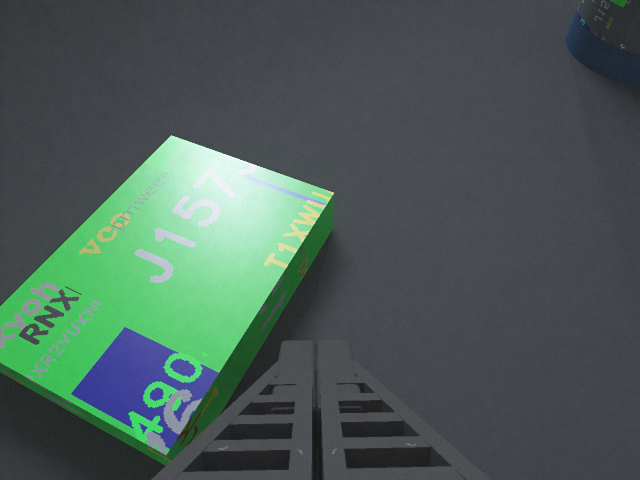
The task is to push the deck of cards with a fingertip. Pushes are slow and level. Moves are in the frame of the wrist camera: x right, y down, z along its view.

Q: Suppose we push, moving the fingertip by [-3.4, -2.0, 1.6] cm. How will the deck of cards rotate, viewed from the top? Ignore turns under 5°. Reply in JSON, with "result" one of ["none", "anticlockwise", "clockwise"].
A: {"result": "none"}

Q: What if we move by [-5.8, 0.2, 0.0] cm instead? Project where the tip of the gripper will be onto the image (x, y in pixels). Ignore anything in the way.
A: [108, 374]
